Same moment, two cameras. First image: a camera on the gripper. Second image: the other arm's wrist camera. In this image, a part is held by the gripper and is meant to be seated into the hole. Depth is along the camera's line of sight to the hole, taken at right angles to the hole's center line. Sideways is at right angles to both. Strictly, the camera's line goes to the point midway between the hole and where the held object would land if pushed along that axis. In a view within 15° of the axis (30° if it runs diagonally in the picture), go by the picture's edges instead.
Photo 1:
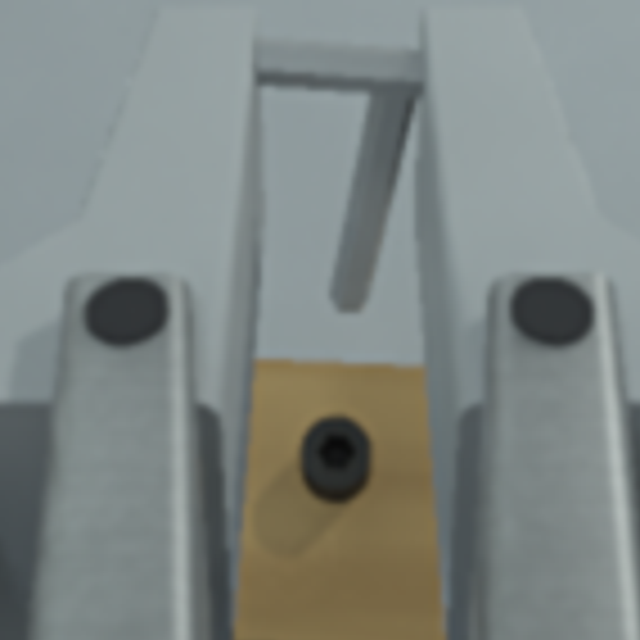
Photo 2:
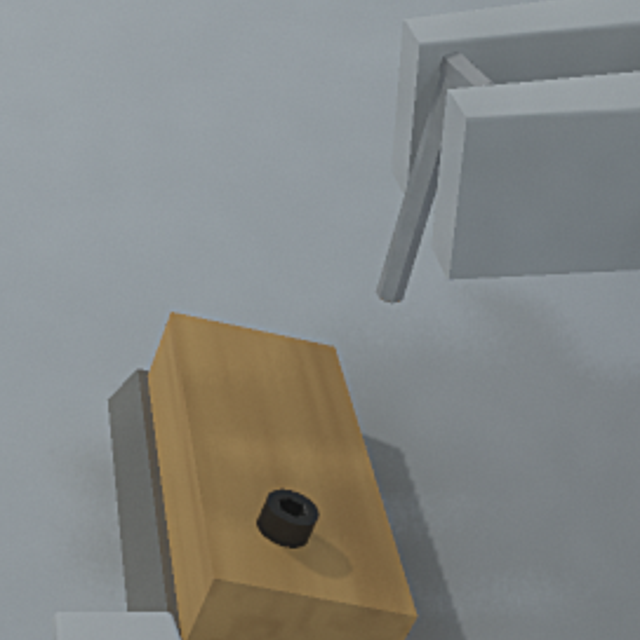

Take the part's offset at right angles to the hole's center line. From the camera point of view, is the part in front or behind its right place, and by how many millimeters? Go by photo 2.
Behind, 1 mm
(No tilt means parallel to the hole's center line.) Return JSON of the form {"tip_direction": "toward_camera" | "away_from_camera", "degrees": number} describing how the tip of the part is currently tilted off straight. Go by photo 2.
{"tip_direction": "toward_camera", "degrees": 4}
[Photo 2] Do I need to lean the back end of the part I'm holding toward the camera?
Yes.
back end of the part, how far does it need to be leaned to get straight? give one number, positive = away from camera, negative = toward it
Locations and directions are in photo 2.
-4°
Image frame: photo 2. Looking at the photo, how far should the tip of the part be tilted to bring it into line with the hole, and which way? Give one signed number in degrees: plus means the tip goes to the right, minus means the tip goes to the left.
-7°
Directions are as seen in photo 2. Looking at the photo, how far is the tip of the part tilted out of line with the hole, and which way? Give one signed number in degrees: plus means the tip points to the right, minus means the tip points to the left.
7°
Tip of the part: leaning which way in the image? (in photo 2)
Right
